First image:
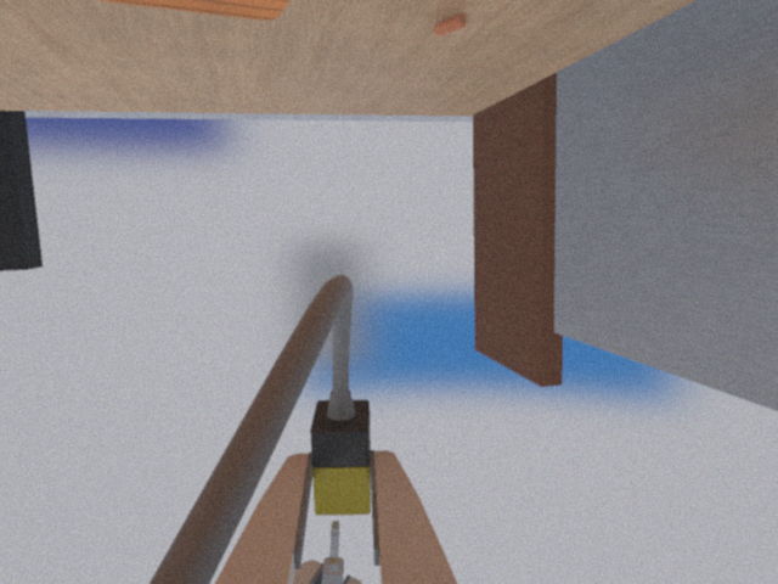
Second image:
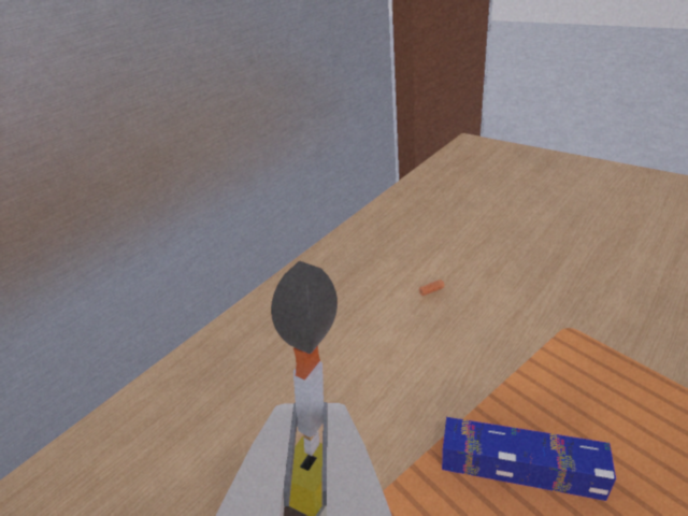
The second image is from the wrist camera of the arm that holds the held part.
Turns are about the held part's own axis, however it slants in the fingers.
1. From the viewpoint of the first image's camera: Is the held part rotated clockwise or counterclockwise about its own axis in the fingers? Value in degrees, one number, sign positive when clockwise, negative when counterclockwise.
-31
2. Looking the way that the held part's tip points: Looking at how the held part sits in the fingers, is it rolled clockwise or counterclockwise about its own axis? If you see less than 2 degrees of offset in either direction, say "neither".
Clockwise
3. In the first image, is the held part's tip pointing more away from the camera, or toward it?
Toward
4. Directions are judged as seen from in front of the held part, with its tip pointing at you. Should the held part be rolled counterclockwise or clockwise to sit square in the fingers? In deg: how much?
Clockwise, 31 degrees
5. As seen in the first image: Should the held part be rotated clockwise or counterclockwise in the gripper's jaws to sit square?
Clockwise
